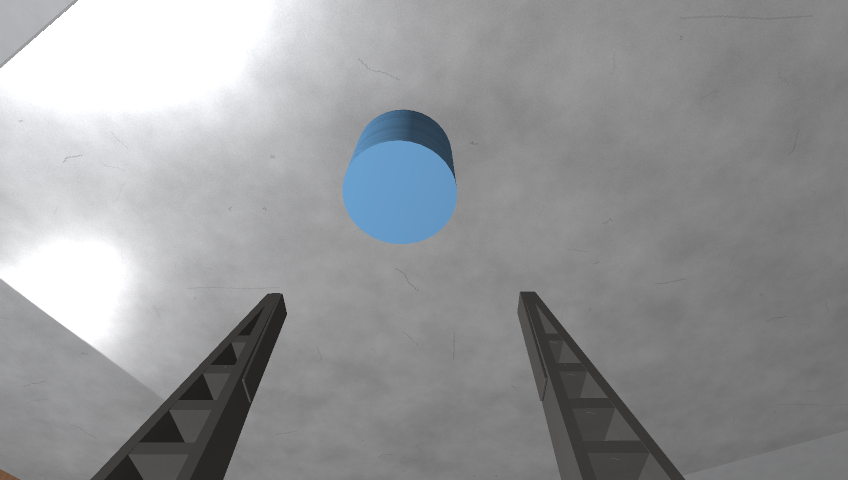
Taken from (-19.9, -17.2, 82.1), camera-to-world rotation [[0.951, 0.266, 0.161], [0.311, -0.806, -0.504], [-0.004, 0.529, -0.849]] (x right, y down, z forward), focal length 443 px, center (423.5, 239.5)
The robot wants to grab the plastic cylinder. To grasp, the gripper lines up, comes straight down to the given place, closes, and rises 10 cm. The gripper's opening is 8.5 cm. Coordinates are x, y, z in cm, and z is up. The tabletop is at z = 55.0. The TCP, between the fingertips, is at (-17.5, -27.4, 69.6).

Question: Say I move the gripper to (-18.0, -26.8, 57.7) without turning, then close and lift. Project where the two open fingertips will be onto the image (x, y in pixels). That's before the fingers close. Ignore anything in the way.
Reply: (333, 161) and (479, 160)

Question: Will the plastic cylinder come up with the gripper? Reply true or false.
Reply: true

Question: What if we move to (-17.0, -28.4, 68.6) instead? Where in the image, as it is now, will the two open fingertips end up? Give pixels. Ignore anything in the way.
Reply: (299, 309) and (514, 307)

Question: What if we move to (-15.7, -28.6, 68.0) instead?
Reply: (333, 309) and (539, 308)

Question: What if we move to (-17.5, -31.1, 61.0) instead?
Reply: (315, 254) and (464, 253)

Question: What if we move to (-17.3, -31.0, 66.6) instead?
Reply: (294, 320) and (478, 318)

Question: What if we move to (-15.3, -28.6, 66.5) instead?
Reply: (348, 289) and (539, 288)

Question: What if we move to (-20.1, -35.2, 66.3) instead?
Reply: (227, 361) and (394, 360)

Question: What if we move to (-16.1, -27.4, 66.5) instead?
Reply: (335, 264) and (534, 262)

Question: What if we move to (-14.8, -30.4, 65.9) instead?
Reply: (352, 313) and (530, 312)
